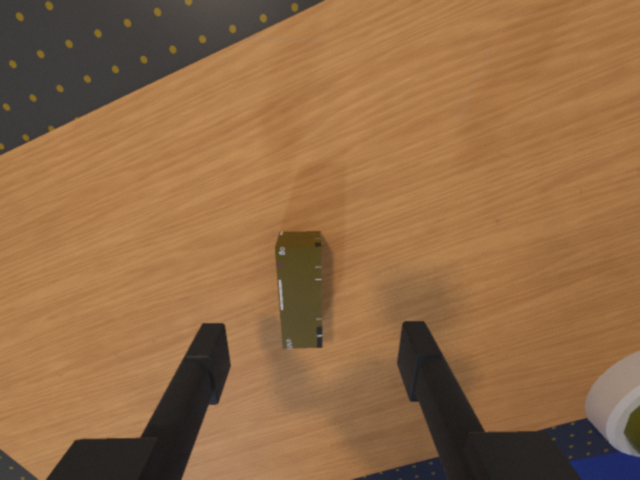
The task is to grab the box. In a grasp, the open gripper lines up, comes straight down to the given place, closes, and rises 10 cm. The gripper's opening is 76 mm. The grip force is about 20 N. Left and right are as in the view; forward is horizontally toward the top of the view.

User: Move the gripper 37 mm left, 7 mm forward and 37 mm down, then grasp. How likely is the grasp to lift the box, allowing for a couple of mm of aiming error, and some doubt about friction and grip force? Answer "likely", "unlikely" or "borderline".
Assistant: unlikely
